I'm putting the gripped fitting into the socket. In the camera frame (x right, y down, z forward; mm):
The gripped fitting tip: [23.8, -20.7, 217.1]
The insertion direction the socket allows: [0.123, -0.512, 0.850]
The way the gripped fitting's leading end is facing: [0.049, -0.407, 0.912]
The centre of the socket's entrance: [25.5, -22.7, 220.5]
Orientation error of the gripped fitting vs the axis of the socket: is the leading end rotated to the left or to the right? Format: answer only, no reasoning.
left

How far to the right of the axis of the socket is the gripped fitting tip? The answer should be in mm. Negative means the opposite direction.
-1.3

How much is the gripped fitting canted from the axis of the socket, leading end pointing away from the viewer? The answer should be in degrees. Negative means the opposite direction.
7.0
